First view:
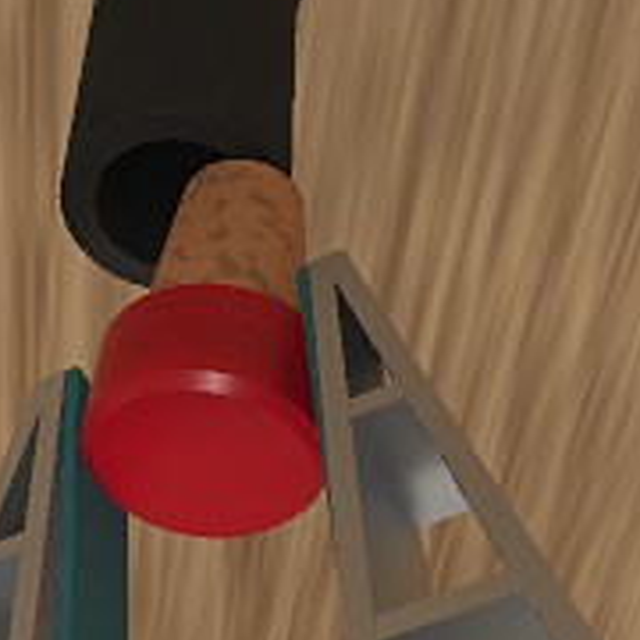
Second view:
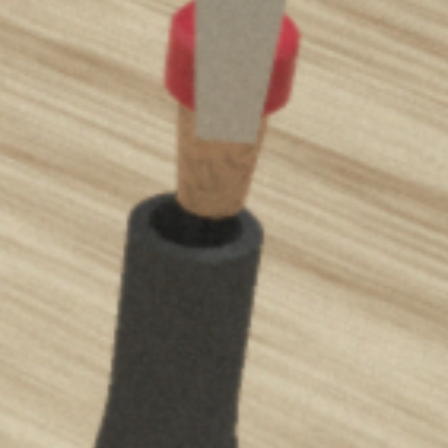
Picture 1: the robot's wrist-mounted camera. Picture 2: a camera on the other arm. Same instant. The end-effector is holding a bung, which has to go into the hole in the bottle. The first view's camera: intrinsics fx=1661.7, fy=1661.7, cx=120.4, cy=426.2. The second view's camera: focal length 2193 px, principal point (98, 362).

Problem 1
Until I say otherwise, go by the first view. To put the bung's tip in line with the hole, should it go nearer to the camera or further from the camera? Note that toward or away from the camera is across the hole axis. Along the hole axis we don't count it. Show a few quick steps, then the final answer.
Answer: The first view: tip at (243, 208), hole at (174, 206)
The second view: tip at (210, 196), hole at (196, 224)
Let g be the gap along the axis, d the offset away from the first view's camera, and s the offset to the right in the first view
s ≈ 6.0 mm
In the first view it looks -0.4 mm out along the axis: 0.61 g + 0.79 d - 0.03 s = -0.4
In the second view it looks 4.3 mm out along the axis: 0.87 g - 0.25 d + 0.43 s = 4.3
Solving: g = 1.6 mm, d = -1.5 mm
Answer: further
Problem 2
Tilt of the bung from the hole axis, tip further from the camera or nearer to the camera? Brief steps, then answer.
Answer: If it were straight, the bung would be seen about 38° from end-on
It's seen about 41° from end-on
Its tail end leans 41 - 38 = 3° further from the camera, so its tip points nearer to the camera
Answer: nearer
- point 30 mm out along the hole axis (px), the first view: (148, 451)
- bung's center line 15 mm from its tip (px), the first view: (223, 329)
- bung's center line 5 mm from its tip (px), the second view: (214, 169)
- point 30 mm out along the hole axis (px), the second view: (220, 40)
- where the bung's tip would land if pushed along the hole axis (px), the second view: (209, 205)
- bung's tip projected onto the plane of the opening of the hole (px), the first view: (243, 197)
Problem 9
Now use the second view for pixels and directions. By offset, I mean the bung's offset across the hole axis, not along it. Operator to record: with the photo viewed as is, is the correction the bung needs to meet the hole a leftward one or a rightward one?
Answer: Leftward
